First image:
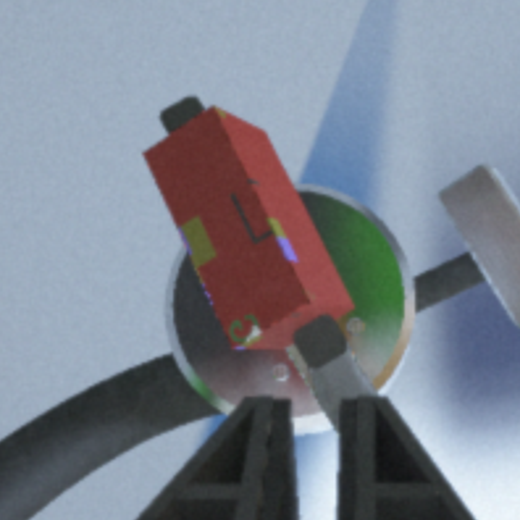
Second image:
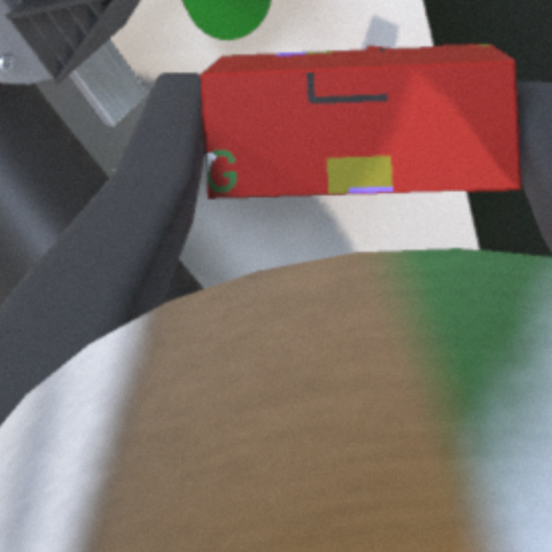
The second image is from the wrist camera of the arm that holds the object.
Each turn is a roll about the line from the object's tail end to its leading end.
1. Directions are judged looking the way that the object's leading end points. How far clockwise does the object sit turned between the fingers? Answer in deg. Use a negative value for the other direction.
-4

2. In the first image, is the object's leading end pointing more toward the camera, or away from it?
toward

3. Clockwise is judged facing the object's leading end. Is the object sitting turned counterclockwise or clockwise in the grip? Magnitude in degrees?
4° clockwise
